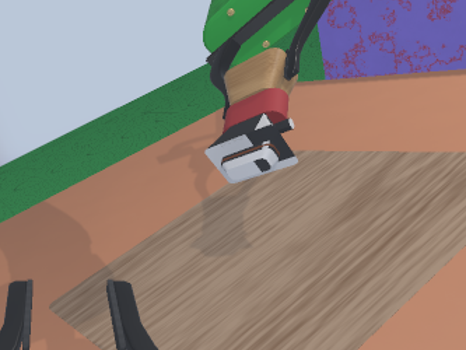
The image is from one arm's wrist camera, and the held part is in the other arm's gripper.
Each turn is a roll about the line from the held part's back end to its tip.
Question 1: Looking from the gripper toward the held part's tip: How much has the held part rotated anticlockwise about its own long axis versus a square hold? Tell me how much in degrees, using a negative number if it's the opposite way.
+13

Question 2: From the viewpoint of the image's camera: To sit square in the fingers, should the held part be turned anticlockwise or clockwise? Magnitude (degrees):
anticlockwise, 13 degrees

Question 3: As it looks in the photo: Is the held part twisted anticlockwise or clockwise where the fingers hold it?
clockwise
